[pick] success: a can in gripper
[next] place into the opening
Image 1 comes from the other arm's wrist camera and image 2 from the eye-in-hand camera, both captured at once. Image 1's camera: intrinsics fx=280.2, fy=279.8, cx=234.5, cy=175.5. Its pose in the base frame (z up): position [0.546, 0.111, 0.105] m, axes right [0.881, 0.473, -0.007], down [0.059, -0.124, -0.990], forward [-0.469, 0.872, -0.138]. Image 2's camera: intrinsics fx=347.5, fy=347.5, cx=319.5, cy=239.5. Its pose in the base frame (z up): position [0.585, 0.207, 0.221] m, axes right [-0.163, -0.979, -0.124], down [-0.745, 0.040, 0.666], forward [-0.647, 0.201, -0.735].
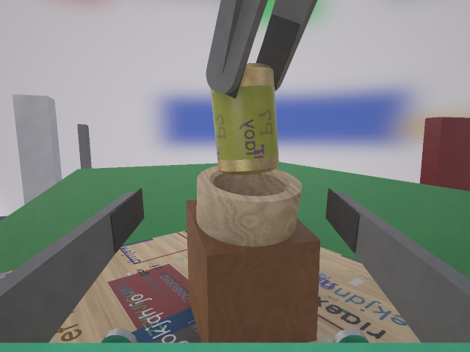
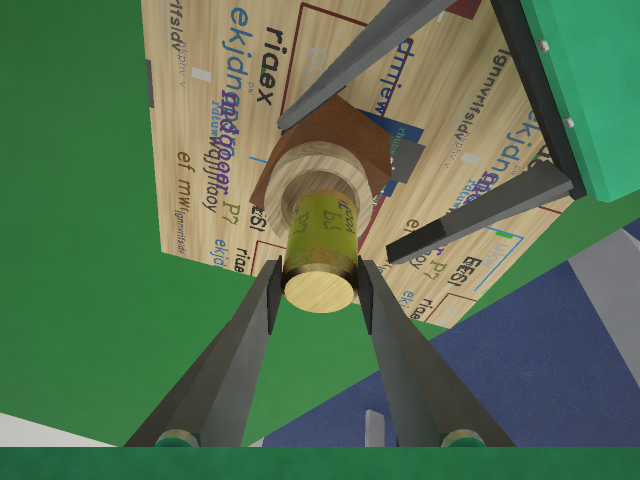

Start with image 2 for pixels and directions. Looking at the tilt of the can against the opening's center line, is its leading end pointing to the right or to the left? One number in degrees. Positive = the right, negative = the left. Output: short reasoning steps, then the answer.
Leading end at (324, 211)
30 mm back along its center line: (321, 257)
If it were straight, that would be at (325, 245)
The difference has a component of 4.0 px to the left
At about 2.4 px/mm, that's 4.0 / 2.4 = 1.7 mm
Its back end leans asin(1.7 / 30) = 3° that way, so its leading end points to the right
Answer: 3

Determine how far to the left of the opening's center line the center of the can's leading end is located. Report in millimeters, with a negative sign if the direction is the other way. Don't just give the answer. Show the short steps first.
Leading end at (324, 211), opening at (318, 208)
Gap along the axis ≈ 6.2 mm
Pushed straight in, it lands at (324, 206)
Its miss has a component of 5.9 px to the right
Scale that way ≈ 2.0 px/mm
Offset = 5.9 / 2.0 = 3.0 mm
Answer: -3.0

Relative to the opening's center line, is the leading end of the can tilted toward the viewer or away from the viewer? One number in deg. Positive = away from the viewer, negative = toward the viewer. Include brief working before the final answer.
Leading end at (324, 211)
30 mm back along its center line: (321, 257)
If it were straight, that would be at (325, 245)
The difference has a component of 13.6 px away from the viewer
At about 2.0 px/mm, that's 13.6 / 2.0 = 6.8 mm
Its back end leans asin(6.8 / 30) = 13° that way, so its leading end points toward the viewer
Answer: -13

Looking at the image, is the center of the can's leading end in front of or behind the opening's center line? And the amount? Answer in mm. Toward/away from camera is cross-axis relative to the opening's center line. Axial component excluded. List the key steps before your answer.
Image 2: leading end at (324, 211), opening at (318, 208)
Image 1: leading end at (248, 170), opening at (249, 179)
Let g be the gap along the axis, d the offset away from image 2's camera, and s the offset to the right in image 2
s ≈ 2.9 mm
In image 2 it looks 1.8 mm out along the axis: 0.45 g + 0.89 d - 0.02 s = 1.8
In image 1 it looks 4.8 mm out along the axis: 0.94 g + 0.19 d - 0.29 s = 4.8
Solving: g = 6.2 mm, d = -1.1 mm
Answer: 1.1 mm in front
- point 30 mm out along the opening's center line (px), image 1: (254, 122)
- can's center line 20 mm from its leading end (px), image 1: (245, 130)
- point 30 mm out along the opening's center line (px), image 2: (318, 239)
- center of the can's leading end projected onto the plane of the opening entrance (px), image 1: (247, 181)
